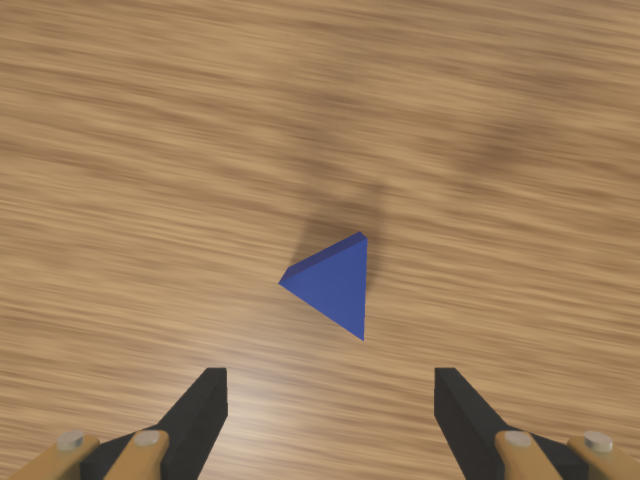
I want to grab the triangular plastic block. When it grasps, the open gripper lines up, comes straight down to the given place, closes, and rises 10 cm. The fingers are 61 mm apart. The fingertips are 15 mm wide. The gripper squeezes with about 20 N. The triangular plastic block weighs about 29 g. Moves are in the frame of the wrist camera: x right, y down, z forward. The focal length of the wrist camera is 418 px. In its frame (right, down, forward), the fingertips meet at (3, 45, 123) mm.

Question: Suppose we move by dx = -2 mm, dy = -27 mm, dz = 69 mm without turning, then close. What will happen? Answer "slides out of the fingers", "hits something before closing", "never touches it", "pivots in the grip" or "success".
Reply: success
